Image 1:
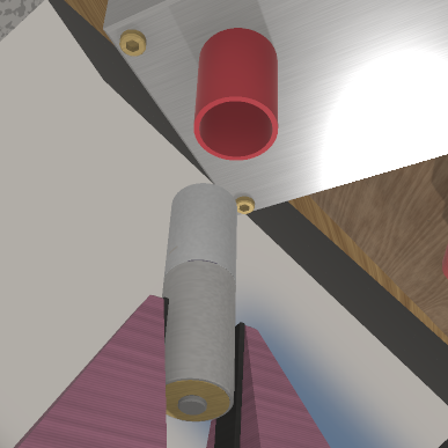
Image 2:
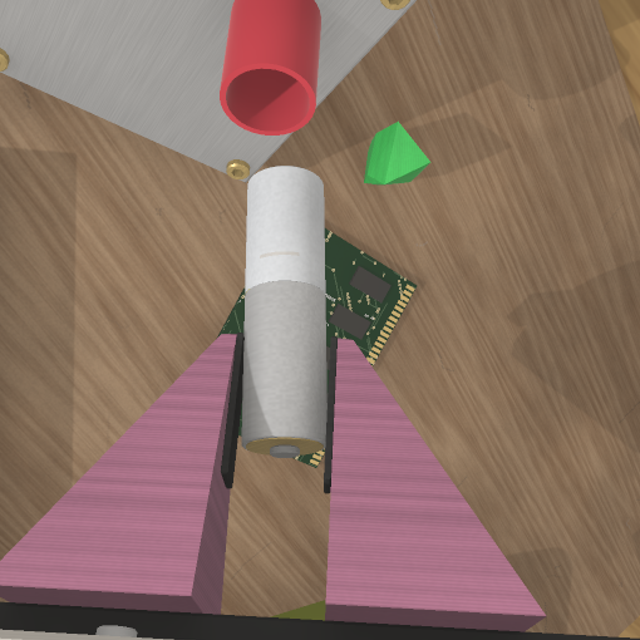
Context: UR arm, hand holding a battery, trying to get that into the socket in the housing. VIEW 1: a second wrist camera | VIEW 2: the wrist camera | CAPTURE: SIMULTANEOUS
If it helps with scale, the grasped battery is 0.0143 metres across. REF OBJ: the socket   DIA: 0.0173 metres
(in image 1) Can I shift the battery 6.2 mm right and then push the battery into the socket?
Not yet. Tilt the battery's rear end 8° to the far side, pivoting on its tip. Then make that move, and slide it straight in.
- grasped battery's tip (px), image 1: (204, 207)
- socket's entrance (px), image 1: (235, 130)
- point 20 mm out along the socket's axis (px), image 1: (233, 194)
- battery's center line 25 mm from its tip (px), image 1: (199, 293)
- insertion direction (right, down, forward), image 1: [0.04, -0.86, 0.51]
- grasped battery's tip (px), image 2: (285, 185)
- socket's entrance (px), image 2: (267, 101)
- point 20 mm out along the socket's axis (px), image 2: (259, 178)
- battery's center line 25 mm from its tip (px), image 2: (285, 308)
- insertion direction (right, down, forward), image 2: [0.05, -0.89, 0.45]
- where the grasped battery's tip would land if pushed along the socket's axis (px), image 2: (293, 91)
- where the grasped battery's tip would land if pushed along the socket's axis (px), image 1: (209, 129)
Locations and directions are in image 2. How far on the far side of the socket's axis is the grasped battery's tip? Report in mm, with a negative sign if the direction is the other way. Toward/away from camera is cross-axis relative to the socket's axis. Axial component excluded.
-3.6
